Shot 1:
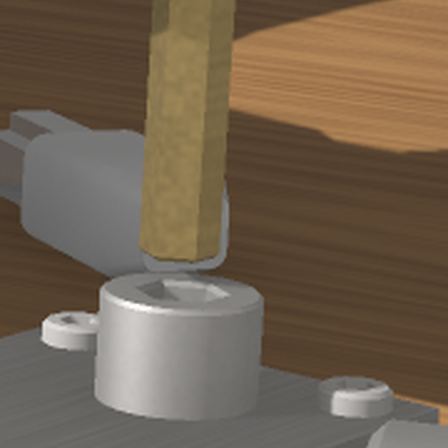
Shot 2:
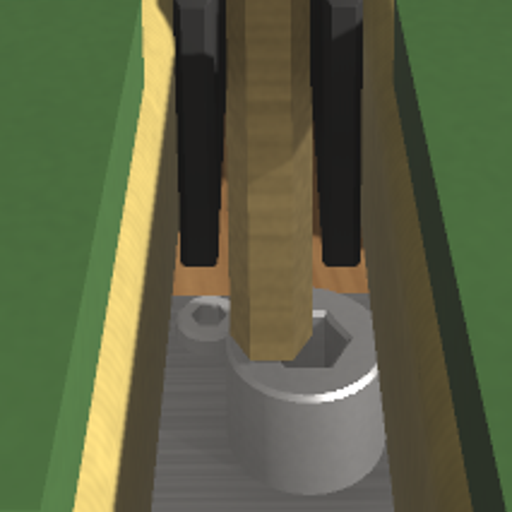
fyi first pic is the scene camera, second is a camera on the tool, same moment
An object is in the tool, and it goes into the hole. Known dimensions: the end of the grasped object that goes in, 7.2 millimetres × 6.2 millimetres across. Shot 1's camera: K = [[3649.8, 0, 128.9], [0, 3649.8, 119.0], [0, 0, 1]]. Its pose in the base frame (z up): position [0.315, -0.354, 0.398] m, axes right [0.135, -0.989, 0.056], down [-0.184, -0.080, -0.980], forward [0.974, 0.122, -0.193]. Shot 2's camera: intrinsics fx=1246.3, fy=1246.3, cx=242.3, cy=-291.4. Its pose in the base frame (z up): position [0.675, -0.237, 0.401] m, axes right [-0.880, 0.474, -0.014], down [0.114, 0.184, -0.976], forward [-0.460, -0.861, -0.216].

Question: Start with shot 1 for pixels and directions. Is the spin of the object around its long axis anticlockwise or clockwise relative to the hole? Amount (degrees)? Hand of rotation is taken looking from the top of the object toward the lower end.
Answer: 1° clockwise
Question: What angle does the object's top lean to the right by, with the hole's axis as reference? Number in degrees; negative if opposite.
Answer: 0
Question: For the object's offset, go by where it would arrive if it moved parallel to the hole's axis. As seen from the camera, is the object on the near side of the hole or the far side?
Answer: far
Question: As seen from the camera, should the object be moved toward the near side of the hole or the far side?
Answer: near
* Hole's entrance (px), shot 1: (182, 291)
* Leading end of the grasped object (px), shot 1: (178, 255)
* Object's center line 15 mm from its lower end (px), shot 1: (188, 89)
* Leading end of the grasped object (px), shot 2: (271, 338)
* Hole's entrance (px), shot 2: (305, 337)
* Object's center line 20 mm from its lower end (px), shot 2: (269, 132)
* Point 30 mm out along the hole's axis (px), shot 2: (304, 30)
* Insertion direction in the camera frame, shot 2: [0.01, 0.98, 0.22]
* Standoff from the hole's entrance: 2 mm
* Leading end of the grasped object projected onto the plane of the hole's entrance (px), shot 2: (271, 360)
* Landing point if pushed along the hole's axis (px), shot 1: (177, 279)
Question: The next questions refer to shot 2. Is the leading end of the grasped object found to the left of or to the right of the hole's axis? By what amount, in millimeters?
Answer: 3 mm left
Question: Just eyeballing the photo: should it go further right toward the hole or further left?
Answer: It should go further right.
